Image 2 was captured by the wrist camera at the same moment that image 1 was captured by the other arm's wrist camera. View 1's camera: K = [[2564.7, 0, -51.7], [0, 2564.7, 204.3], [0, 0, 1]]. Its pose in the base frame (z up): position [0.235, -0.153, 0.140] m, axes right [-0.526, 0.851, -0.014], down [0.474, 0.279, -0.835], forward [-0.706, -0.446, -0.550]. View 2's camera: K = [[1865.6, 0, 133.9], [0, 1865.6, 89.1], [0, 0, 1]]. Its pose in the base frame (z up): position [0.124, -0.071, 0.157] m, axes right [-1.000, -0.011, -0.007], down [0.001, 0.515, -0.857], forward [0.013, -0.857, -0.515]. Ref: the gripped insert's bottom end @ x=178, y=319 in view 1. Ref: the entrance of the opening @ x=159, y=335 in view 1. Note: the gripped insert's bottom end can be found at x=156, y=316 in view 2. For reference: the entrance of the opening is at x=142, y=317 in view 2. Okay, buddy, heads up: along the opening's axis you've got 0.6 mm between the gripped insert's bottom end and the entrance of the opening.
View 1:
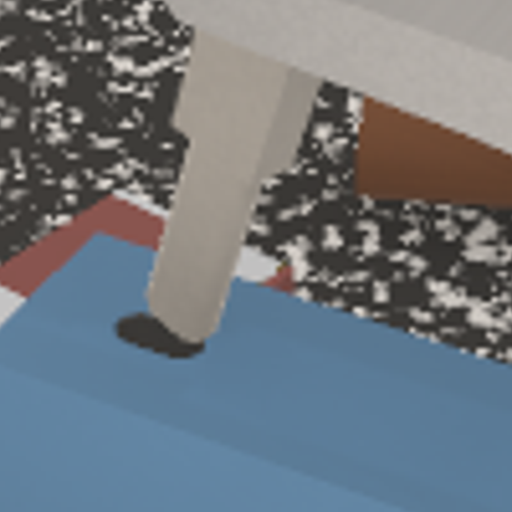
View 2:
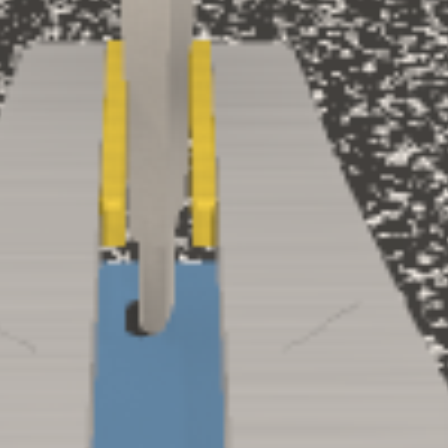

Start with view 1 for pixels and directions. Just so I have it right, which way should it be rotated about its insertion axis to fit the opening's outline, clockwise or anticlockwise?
Anticlockwise
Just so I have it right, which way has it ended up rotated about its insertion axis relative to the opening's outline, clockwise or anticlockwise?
Clockwise
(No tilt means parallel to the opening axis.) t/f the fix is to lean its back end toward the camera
false
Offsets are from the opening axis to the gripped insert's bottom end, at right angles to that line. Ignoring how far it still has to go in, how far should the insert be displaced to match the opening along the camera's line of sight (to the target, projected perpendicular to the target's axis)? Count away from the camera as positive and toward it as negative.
-1 mm
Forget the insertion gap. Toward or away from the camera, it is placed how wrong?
Too far away from the camera
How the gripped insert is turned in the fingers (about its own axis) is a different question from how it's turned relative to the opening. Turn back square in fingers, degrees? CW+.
-17°
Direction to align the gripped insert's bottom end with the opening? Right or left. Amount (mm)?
left, 1 mm
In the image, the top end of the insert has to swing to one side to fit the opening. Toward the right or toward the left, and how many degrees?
Toward the left, 11°
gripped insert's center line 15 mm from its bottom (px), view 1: x=239, y=119
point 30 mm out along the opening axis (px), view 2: x=141, y=32
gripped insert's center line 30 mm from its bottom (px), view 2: x=158, y=74
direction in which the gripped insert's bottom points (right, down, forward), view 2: [0.00, 0.73, 0.68]
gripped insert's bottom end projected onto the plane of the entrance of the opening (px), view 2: x=156, y=321
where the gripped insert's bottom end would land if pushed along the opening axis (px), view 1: x=178, y=327
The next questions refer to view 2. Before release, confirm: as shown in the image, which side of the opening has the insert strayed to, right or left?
Right
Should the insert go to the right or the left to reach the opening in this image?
The left
